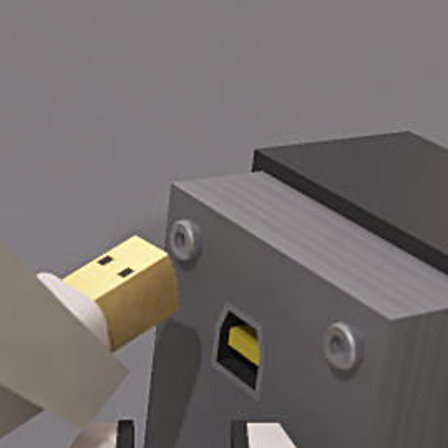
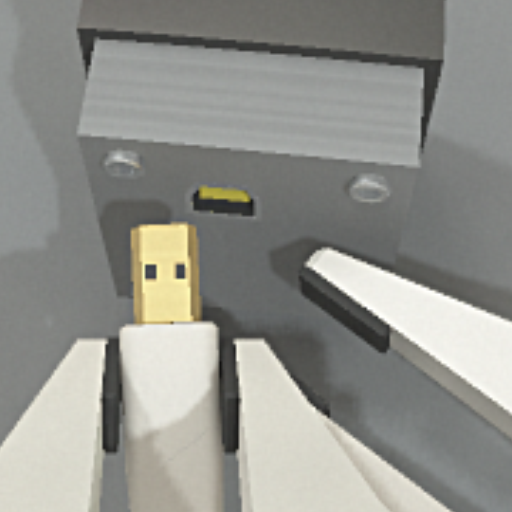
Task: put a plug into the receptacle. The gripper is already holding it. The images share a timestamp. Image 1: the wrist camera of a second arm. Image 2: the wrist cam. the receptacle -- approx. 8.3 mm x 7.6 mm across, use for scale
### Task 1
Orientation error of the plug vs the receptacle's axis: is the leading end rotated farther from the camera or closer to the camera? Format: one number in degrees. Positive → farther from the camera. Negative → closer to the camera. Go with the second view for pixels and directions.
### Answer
-16

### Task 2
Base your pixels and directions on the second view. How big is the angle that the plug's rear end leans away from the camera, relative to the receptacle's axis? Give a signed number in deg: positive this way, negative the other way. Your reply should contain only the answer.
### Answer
+16

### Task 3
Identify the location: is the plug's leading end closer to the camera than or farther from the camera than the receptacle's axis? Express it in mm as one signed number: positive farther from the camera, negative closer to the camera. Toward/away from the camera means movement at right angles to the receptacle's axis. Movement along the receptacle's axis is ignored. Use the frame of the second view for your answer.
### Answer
-8.4

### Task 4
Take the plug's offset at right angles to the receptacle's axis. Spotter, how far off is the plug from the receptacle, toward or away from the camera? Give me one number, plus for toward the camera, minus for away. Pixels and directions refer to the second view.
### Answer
+8.4 mm

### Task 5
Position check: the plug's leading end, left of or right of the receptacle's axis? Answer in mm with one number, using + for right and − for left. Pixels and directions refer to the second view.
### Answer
-7.0

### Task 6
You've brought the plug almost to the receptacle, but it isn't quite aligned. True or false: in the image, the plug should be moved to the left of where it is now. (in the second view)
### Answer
False

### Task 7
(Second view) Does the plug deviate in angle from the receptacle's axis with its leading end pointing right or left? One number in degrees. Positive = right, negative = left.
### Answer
-11

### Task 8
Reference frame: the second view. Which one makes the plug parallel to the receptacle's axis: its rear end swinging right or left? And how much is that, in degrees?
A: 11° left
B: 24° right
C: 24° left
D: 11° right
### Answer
A

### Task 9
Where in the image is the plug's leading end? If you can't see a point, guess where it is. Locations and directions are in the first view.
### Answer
(156, 269)

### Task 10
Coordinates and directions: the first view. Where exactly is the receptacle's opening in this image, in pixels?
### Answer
(239, 348)

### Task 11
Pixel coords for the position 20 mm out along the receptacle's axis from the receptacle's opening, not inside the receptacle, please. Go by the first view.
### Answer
(94, 378)

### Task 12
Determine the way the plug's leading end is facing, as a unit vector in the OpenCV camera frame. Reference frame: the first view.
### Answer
[0.73, -0.48, 0.49]

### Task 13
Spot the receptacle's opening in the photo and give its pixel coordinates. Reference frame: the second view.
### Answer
(223, 201)

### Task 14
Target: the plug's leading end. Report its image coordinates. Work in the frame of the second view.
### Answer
(163, 228)

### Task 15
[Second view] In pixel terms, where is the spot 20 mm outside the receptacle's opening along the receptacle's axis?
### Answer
(204, 344)

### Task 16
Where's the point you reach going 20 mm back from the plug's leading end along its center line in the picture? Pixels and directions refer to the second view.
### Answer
(171, 392)

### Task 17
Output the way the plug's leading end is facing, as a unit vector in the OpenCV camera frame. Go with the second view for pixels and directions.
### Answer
[-0.05, -0.99, 0.12]

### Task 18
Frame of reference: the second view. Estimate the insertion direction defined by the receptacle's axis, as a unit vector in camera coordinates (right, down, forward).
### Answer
[0.13, -0.91, 0.39]

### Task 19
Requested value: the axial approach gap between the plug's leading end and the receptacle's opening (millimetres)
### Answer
8.9

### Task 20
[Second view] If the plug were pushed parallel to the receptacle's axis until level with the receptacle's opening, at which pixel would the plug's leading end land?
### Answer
(173, 164)

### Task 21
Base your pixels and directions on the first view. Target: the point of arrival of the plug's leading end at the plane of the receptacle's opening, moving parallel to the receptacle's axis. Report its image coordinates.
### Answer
(218, 258)
